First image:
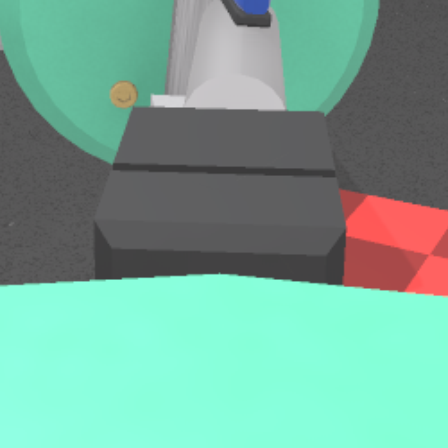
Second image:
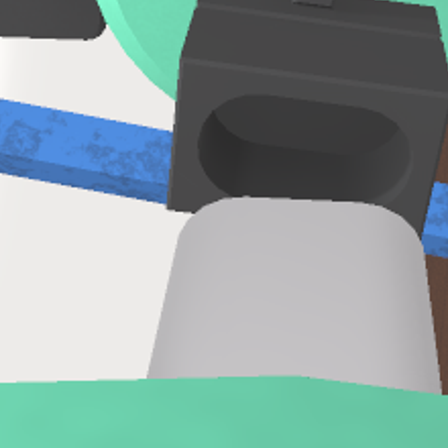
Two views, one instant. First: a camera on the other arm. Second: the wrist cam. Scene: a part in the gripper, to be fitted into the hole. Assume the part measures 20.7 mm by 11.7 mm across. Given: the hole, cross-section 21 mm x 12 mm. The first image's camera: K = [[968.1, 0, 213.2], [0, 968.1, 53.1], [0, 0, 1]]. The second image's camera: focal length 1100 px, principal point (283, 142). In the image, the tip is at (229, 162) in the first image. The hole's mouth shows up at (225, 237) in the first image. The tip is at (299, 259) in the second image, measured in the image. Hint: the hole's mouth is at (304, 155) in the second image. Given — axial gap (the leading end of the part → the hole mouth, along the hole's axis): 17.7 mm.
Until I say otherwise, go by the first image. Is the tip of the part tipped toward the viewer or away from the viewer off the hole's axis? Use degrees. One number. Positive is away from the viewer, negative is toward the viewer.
0

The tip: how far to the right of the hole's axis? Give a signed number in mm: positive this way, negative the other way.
0.0

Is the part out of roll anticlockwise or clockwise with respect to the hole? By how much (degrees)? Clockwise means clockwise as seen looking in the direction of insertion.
5° anticlockwise
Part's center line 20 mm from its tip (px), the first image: (233, 101)
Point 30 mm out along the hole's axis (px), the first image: (232, 122)
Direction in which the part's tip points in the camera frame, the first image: [-0.04, 0.29, -0.96]
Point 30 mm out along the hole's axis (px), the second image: (294, 356)
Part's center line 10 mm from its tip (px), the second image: (296, 336)
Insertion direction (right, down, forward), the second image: [0.04, -0.48, 0.88]
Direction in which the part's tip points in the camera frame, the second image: [0.04, -0.48, 0.88]
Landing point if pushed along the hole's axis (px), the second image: (305, 155)
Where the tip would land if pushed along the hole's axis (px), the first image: (225, 237)
